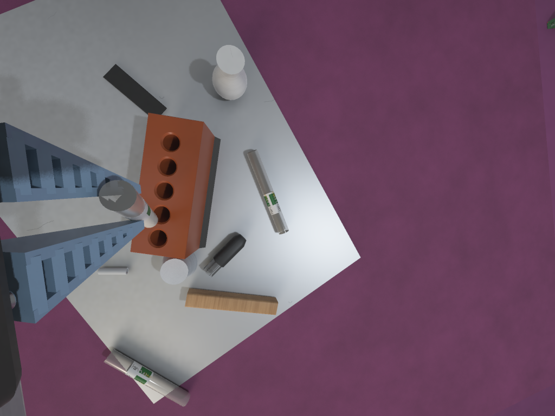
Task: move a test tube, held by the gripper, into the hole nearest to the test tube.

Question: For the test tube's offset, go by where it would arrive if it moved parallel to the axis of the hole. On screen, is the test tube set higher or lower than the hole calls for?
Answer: lower
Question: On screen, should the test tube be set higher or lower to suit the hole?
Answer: higher
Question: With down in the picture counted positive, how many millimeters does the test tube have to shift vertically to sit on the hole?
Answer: -3 mm
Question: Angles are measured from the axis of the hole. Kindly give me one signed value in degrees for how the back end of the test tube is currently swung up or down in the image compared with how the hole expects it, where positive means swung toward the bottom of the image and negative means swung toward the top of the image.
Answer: -7.0°
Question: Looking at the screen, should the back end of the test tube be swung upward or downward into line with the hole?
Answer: downward
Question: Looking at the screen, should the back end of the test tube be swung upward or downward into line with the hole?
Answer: downward
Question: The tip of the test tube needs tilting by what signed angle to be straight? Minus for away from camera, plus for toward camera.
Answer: +20.9°
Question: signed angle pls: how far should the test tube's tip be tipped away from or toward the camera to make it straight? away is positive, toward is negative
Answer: -20.9°
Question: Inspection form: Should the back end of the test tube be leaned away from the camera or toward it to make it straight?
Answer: The back end should be leaned 20.9° away from the camera.
